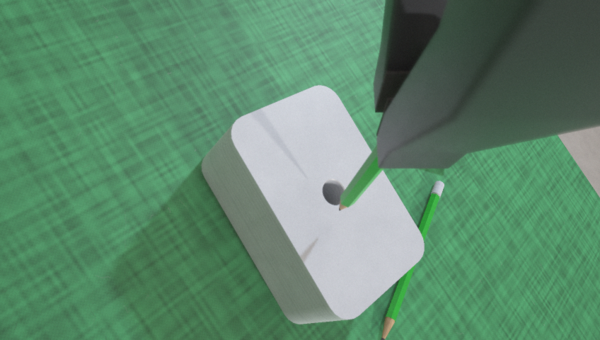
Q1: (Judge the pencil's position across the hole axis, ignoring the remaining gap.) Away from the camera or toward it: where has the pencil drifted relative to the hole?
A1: Toward it
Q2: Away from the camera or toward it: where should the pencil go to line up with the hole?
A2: Away from it
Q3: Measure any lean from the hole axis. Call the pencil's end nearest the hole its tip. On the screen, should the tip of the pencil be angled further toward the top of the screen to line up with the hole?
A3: Yes
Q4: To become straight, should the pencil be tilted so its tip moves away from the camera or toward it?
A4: It should be tilted so its tip moves toward the camera.
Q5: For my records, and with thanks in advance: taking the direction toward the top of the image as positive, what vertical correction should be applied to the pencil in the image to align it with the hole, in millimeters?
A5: +9.1 mm
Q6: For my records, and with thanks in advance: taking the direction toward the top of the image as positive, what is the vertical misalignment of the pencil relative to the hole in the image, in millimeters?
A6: -9.1 mm
